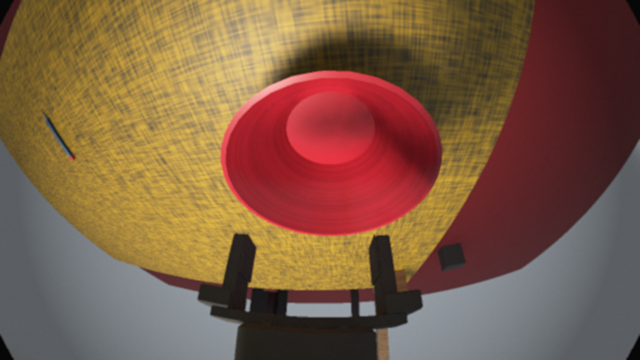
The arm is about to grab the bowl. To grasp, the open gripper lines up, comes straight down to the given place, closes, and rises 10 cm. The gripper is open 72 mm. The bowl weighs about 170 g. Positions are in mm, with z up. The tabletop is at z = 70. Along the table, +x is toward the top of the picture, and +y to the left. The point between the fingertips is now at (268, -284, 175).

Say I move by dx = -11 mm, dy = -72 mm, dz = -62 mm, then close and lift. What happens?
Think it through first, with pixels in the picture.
Open fingertips: (358, 180) and (437, 180)
Their height above the table: 43 mm
Way in: clear.
The fingers overlap it by 20 mm from their tips.
Width at the pads: 22 mm
Once gripped, the pads press on it about 20° from head-on.
Weight: about 170 g
Center of mass: (331, 149), 69 mm horizontally from the middle of where it's gripped
That's more twist than the pads can resist.
Answer: It swings in the fingers, since they grip too far from its center of mass.
